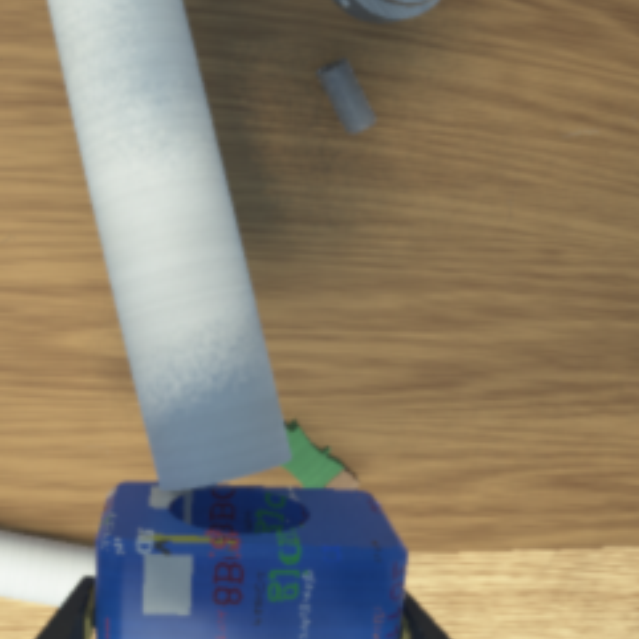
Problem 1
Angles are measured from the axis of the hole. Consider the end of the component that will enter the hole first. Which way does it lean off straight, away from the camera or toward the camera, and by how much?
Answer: Toward the camera, 10°

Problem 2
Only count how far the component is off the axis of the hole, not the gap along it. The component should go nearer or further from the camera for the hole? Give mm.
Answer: Nearer, 9.3 mm.

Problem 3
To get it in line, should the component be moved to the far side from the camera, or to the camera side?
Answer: To the camera side, 9.3 mm.

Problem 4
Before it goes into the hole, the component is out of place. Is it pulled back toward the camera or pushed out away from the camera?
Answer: Pushed out

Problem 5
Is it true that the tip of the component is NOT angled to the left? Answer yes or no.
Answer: yes

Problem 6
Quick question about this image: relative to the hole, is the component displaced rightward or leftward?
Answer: It's displaced leftward.
